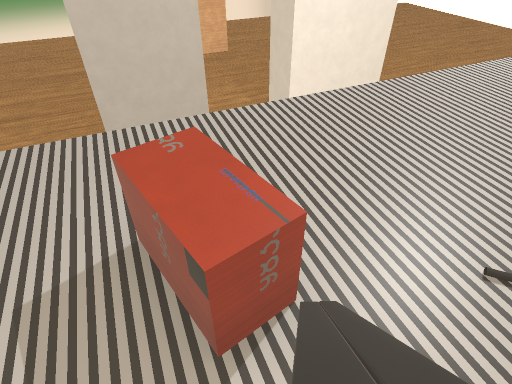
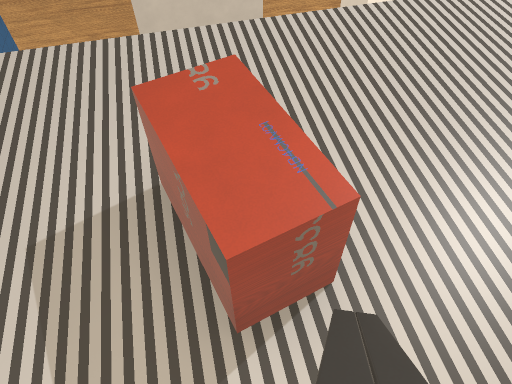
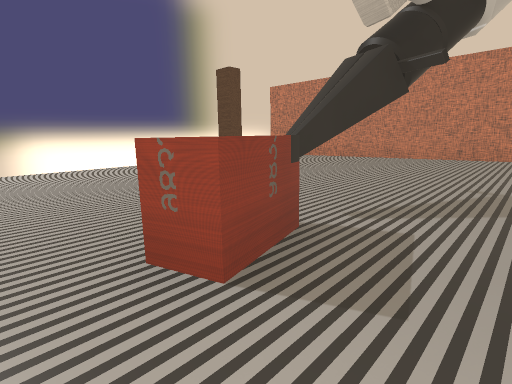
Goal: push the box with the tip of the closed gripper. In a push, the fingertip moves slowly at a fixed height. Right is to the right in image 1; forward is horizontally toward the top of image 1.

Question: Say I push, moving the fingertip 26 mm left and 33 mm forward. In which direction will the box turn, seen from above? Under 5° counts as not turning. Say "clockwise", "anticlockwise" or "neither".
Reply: neither

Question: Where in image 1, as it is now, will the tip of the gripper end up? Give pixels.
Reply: [246, 250]
